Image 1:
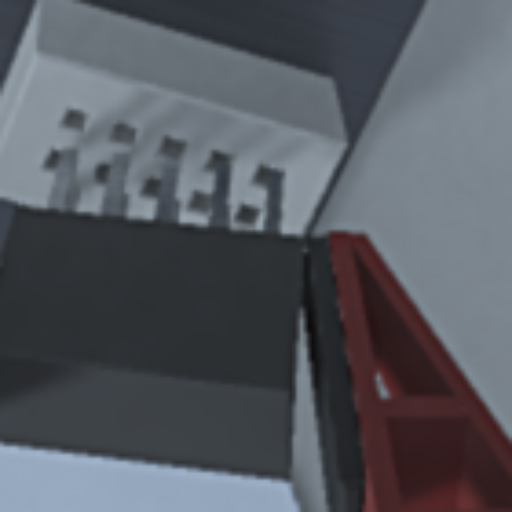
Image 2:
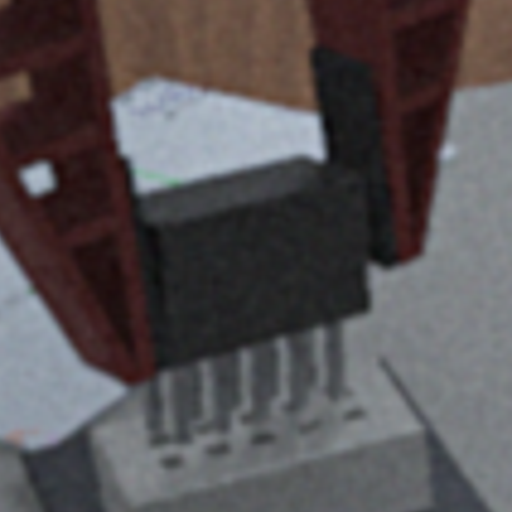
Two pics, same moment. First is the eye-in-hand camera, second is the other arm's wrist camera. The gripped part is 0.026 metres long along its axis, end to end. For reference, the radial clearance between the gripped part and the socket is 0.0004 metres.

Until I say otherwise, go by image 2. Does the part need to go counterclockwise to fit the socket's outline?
No
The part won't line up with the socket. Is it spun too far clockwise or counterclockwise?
It's spun 20° too far counterclockwise.
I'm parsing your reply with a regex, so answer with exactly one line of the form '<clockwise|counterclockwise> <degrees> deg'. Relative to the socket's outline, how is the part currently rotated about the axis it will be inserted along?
counterclockwise 20 deg
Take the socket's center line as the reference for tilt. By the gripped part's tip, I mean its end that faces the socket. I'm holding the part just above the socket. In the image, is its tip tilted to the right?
No
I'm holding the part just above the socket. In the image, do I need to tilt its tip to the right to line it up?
Yes
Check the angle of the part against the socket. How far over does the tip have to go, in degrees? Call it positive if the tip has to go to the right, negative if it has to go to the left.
+5°
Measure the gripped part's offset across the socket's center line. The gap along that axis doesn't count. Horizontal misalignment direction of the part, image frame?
left
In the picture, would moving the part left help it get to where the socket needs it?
No
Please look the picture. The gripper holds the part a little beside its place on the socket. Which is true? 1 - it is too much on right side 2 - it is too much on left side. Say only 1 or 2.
2
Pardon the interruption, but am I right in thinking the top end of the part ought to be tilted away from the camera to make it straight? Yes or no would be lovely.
No
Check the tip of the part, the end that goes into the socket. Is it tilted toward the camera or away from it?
Toward the camera
